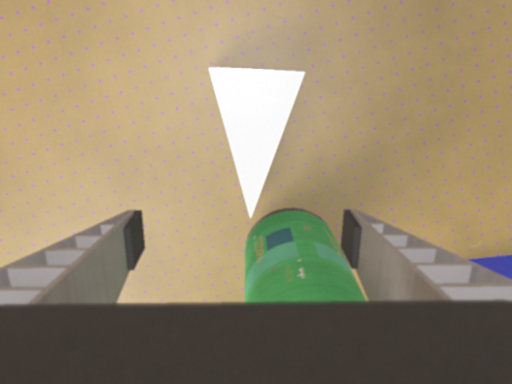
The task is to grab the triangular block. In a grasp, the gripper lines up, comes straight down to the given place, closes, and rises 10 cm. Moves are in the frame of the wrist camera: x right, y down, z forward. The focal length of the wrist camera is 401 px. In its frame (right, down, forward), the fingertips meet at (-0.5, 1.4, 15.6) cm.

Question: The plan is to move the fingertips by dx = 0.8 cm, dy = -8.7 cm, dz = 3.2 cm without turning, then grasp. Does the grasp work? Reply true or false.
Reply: false

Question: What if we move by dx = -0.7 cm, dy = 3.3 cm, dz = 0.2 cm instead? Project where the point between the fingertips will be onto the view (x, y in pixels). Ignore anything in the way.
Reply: (227, 312)

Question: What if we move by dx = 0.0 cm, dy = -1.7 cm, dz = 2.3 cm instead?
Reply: (245, 185)
